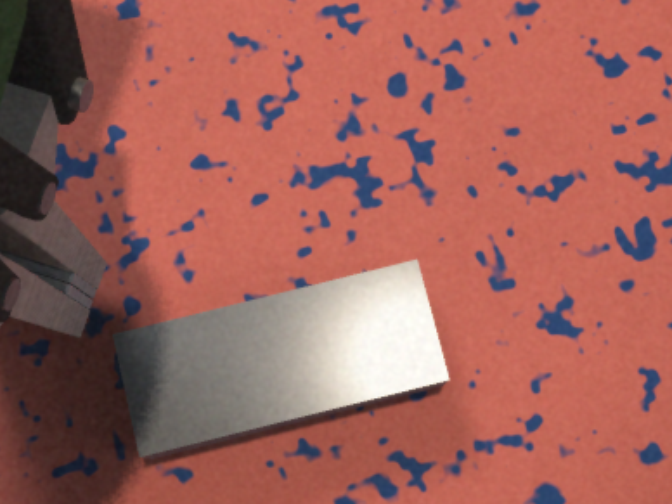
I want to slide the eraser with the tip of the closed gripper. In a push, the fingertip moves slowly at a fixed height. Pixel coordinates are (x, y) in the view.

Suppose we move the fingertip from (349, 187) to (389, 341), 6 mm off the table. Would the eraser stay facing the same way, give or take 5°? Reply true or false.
false
